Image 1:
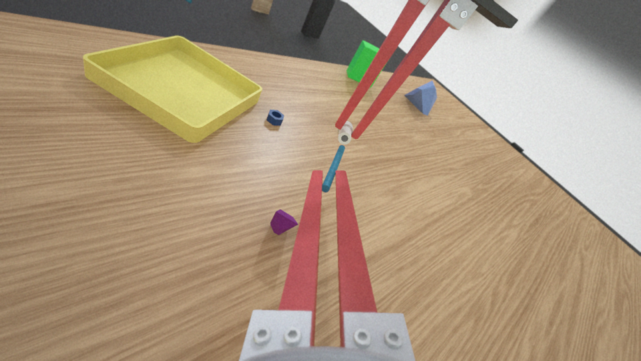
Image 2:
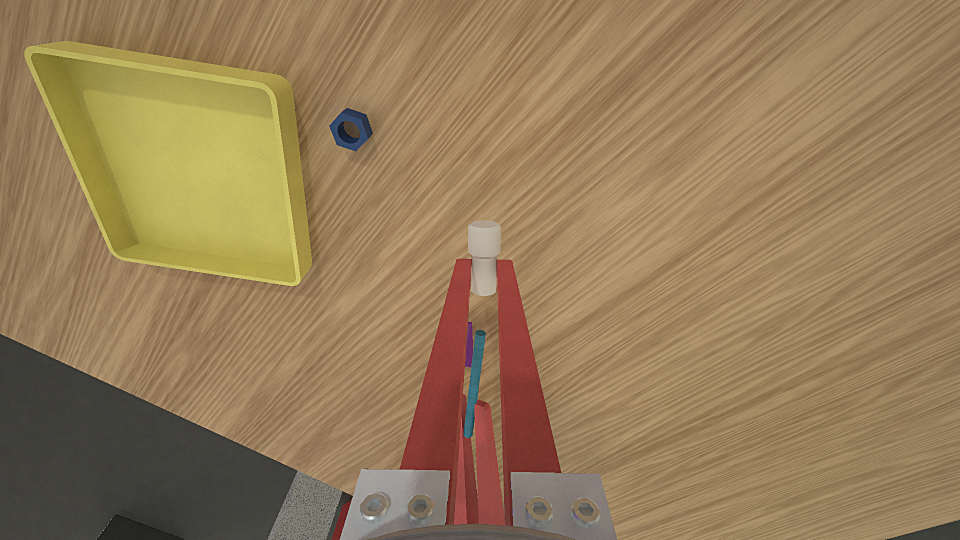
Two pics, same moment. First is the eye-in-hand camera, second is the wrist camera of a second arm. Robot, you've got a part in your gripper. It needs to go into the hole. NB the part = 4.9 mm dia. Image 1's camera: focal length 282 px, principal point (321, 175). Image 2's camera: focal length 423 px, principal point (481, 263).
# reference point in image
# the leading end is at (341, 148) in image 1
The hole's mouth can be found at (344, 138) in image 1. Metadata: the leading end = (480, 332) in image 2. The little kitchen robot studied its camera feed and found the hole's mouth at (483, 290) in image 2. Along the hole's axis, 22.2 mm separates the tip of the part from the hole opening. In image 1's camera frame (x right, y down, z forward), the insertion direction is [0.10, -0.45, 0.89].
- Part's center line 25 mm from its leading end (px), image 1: (336, 160)
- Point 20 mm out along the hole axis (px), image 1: (343, 147)
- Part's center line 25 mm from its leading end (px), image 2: (475, 375)
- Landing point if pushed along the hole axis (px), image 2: (480, 289)
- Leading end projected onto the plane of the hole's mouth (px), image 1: (342, 138)
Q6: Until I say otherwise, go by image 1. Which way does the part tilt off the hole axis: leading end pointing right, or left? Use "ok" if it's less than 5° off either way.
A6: Right
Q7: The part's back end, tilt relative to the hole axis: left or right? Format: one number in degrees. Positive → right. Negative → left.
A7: -7
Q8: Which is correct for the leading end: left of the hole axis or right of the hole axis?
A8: Left
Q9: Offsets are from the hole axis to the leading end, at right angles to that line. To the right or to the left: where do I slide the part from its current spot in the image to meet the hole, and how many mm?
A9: To the right, 1.5 mm
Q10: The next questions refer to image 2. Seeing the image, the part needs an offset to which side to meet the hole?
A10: The right
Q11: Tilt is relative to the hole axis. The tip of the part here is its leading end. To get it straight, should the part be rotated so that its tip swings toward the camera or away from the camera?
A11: Away from the camera
